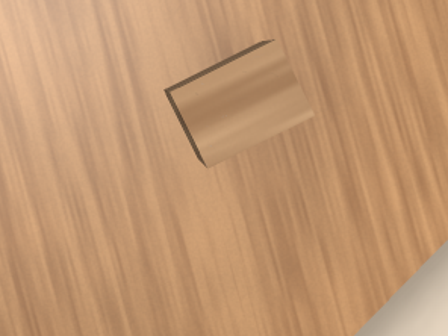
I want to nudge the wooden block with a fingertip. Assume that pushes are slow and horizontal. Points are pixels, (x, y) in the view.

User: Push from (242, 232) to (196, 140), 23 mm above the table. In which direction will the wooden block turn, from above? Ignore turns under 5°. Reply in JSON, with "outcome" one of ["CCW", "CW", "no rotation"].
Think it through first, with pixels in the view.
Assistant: In the view, it goes mostly up.
The center of mass is at (235, 102).
The push's line passes left of the center of mass.
Pushing up, left of the center of mass, turns it clockwise.
Answer: {"outcome": "CW"}
